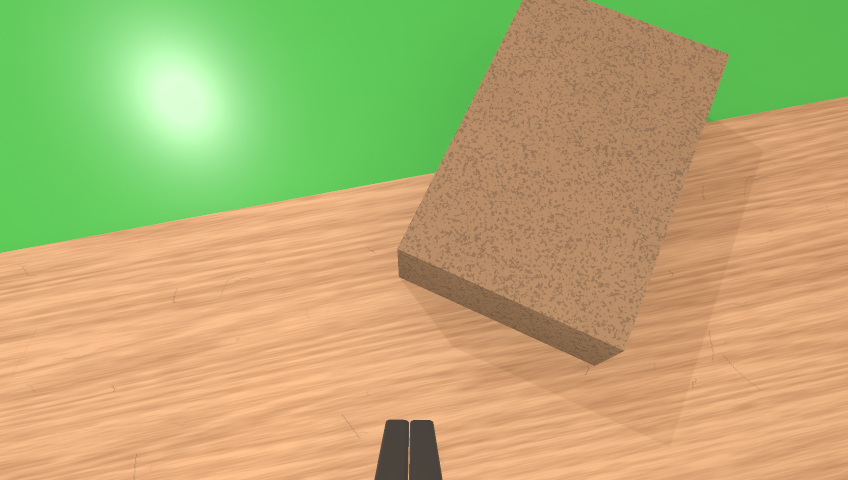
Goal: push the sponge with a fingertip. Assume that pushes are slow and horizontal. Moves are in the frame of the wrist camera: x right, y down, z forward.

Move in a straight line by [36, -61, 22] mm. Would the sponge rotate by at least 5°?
No.

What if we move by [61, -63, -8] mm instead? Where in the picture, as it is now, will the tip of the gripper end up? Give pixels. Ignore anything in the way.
[670, 198]

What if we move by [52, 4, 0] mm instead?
[622, 474]

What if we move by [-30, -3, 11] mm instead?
[295, 434]

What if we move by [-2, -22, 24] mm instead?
[403, 350]

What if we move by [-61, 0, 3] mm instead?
[164, 455]
